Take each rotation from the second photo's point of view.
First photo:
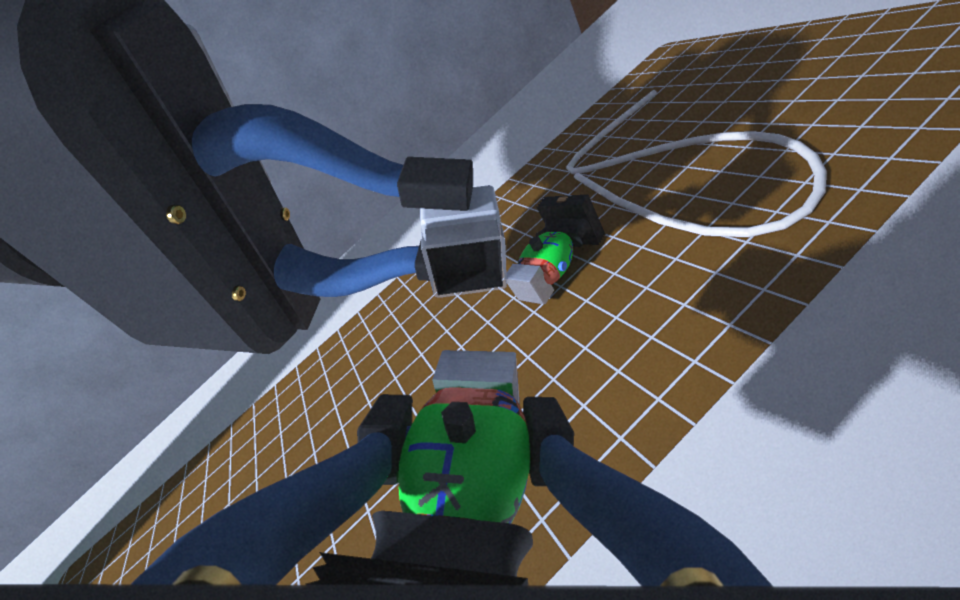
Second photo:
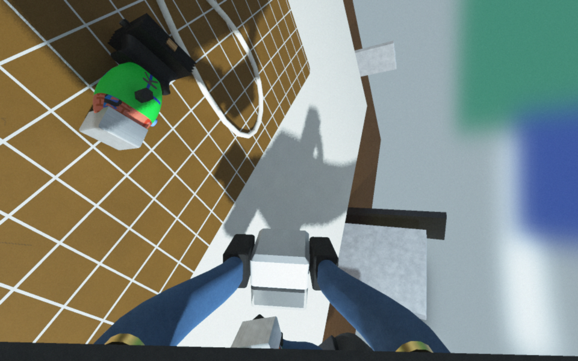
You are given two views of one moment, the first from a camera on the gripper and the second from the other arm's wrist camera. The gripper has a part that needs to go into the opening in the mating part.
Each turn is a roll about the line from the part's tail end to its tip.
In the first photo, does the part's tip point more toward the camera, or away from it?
Away
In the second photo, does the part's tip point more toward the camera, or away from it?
Toward
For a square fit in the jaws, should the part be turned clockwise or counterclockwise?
Counterclockwise
